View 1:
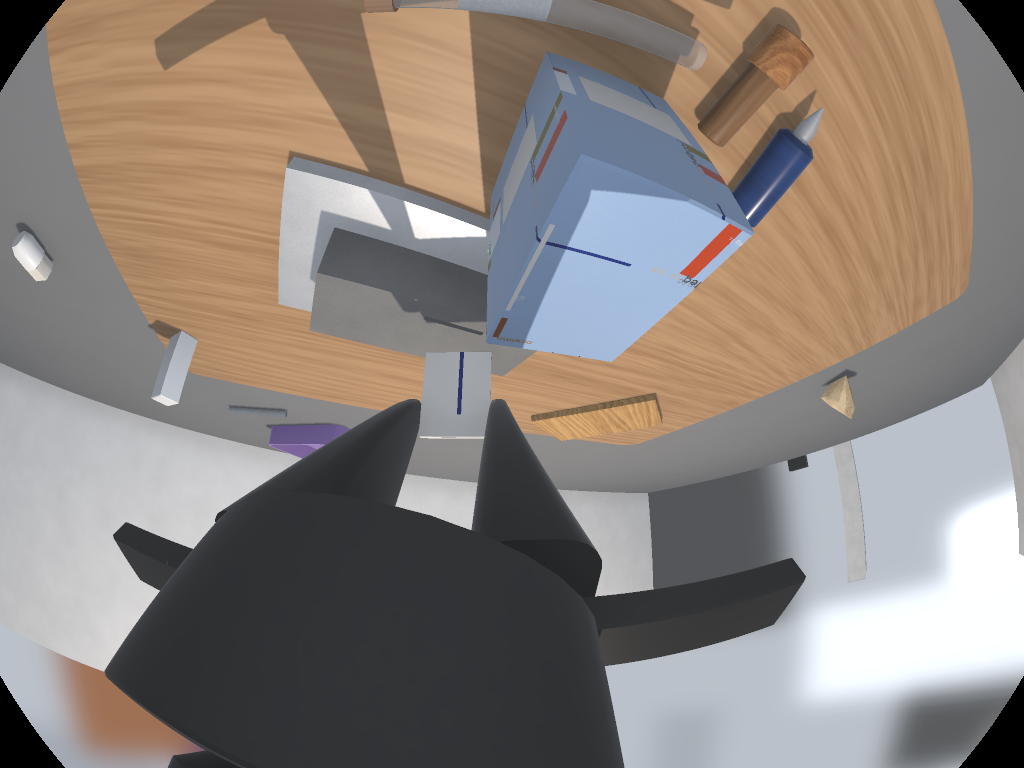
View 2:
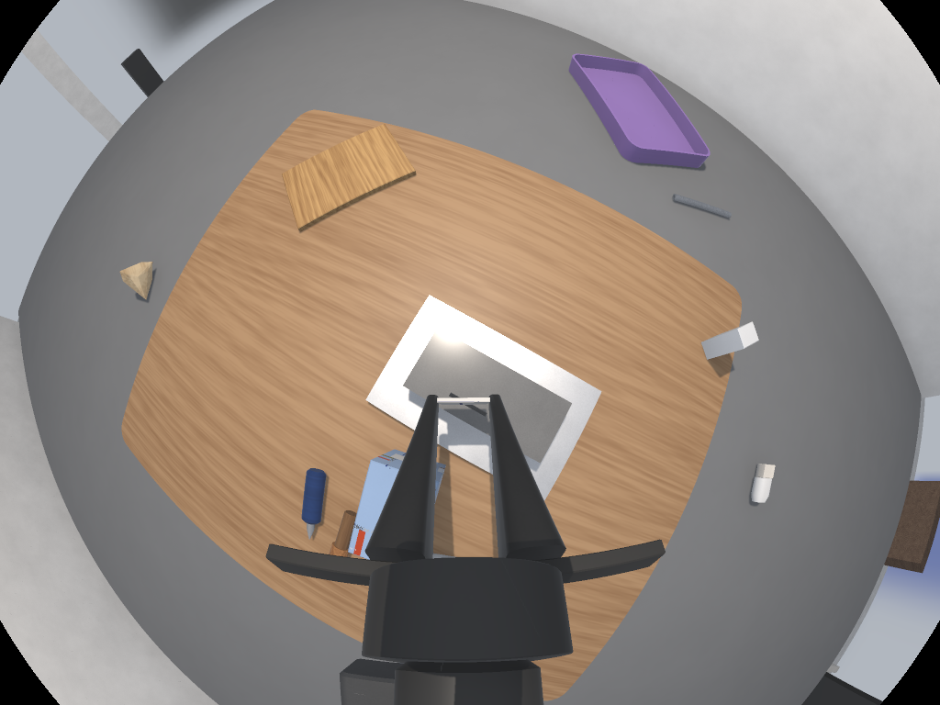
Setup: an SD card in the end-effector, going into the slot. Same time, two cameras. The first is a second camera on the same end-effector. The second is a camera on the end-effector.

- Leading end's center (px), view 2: (463, 402)
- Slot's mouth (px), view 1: (454, 326)
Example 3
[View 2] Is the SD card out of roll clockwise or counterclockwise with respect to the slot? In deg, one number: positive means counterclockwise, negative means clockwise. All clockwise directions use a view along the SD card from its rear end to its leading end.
30
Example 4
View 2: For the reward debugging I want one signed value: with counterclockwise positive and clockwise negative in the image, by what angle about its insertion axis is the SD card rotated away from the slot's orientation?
30°
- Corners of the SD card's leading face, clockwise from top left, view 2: (441, 400), (486, 400), (486, 404), (441, 404)
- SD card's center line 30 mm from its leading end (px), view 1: (454, 432)
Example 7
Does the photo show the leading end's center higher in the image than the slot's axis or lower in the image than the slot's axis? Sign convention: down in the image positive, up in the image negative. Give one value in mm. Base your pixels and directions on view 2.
-1
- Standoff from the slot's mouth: 11 mm
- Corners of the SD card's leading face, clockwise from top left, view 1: (426, 352), (491, 351), (491, 354), (427, 354)
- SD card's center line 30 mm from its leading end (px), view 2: (463, 400)
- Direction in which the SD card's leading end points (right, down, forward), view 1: [-0.01, -0.92, 0.40]
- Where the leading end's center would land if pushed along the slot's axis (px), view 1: (460, 326)
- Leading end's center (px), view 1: (458, 352)
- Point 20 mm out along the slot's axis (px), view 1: (450, 373)
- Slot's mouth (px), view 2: (468, 404)
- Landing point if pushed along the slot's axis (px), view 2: (464, 403)
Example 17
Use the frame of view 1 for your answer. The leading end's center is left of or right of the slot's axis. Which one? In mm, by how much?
Right, 2 mm
